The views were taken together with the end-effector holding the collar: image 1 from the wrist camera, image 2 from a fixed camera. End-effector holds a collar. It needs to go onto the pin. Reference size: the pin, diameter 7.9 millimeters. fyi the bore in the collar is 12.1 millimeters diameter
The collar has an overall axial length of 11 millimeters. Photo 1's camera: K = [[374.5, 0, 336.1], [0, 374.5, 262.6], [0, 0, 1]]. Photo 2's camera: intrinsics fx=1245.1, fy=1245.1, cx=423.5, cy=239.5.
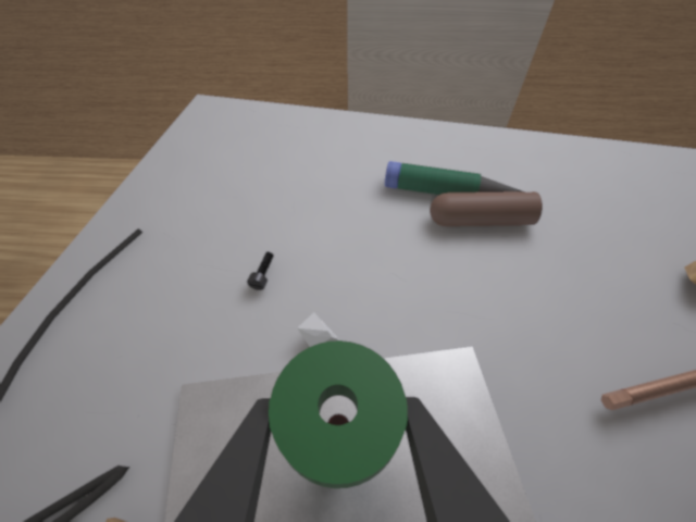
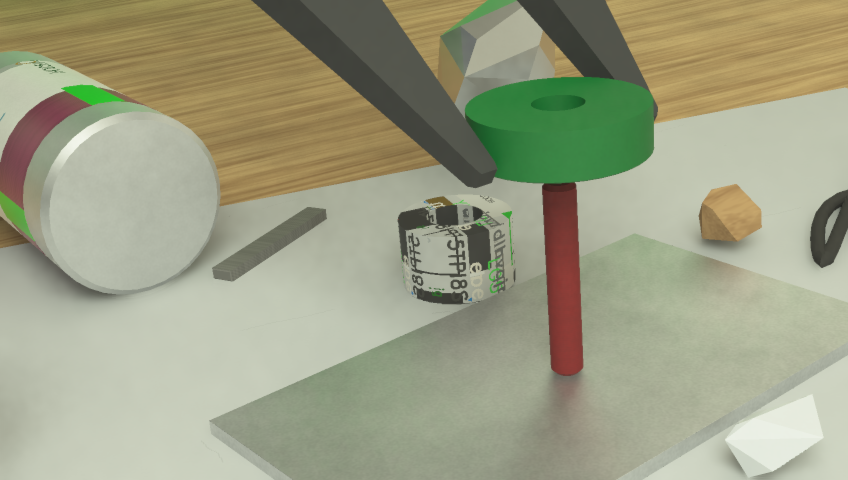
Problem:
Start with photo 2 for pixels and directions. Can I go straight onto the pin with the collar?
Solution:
Yes. It's lined up and straight, so push it straight on.
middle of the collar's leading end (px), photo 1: [338, 414]
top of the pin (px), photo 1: [338, 424]
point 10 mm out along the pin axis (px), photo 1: [337, 416]
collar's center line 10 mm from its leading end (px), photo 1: [337, 405]
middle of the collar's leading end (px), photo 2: [560, 151]
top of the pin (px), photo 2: [559, 181]
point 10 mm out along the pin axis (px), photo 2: [557, 139]
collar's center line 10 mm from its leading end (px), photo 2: [558, 109]
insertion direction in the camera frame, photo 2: [0.08, 0.92, 0.38]
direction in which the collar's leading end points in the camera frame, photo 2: [0.09, 0.92, 0.38]
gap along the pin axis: 8 mm
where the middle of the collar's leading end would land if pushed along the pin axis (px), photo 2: [561, 183]
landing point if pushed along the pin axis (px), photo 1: [338, 420]
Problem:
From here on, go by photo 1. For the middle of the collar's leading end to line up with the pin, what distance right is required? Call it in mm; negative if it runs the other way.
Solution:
0
